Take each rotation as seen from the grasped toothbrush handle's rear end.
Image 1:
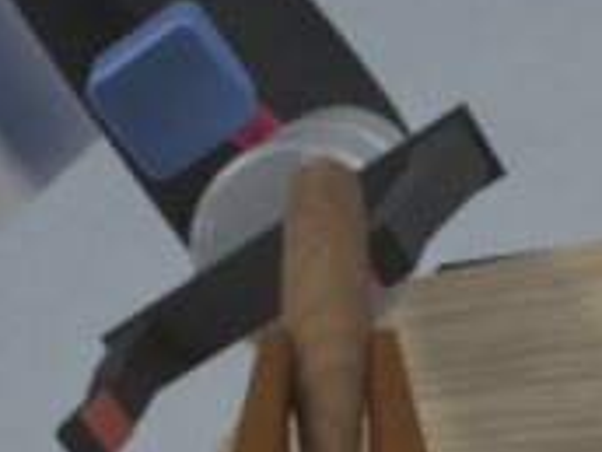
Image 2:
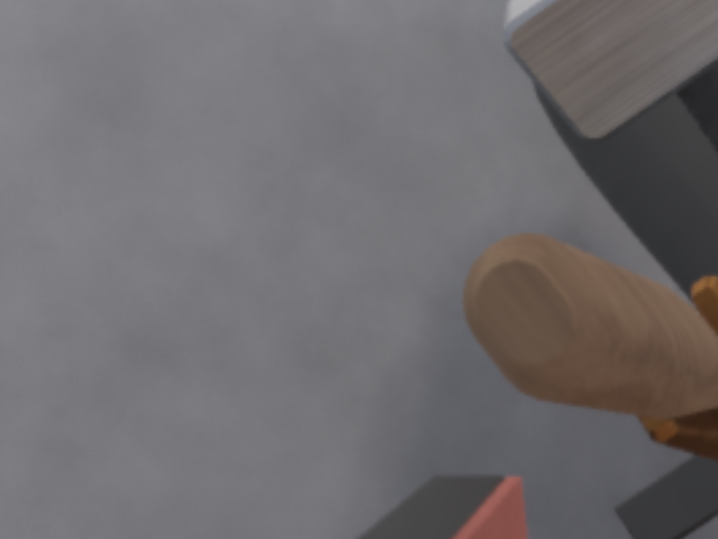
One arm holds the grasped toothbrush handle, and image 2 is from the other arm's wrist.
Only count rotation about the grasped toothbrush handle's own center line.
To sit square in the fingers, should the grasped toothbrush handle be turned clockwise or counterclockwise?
counterclockwise
